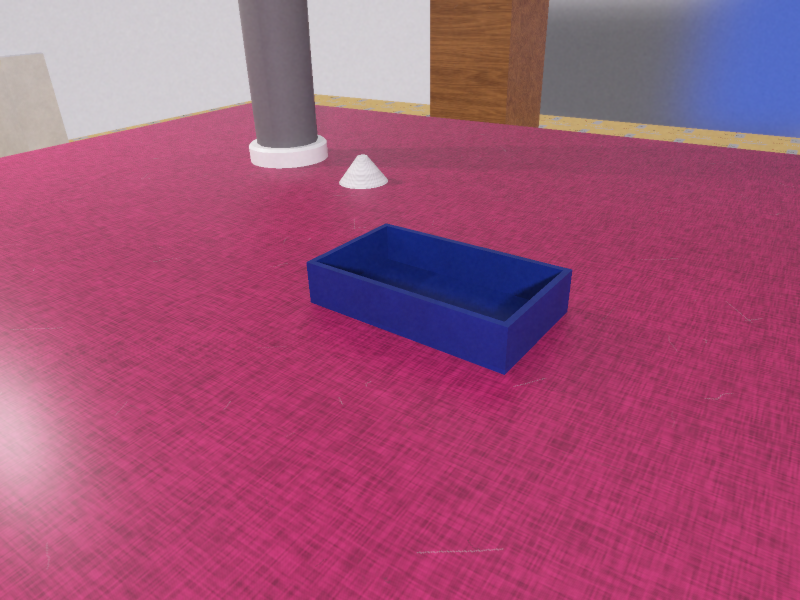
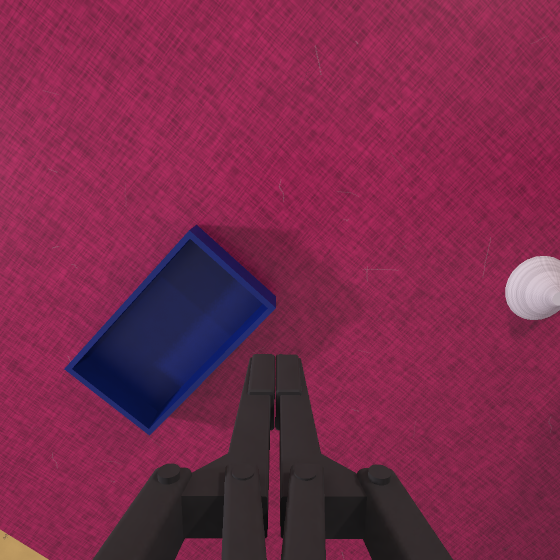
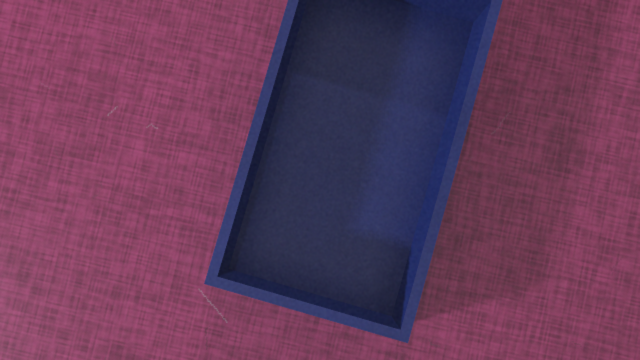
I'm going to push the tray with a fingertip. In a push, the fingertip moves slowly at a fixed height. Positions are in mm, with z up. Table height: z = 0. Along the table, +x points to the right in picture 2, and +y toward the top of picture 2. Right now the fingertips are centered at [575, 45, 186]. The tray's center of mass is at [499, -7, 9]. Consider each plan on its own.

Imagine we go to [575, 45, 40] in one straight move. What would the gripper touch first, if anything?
Nothing

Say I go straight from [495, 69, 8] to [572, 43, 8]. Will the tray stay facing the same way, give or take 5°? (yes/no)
no

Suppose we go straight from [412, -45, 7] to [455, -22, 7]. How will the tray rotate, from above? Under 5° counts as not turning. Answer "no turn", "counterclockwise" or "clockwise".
no turn

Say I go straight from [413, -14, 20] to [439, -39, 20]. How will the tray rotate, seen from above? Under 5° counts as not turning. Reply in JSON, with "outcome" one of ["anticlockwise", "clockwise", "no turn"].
{"outcome": "anticlockwise"}

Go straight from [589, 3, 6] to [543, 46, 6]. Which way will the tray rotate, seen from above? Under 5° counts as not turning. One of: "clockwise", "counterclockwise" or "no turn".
counterclockwise

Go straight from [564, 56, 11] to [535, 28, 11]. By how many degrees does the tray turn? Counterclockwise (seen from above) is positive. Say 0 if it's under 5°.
0

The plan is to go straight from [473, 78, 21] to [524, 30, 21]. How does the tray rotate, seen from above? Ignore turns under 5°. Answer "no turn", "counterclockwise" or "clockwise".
clockwise
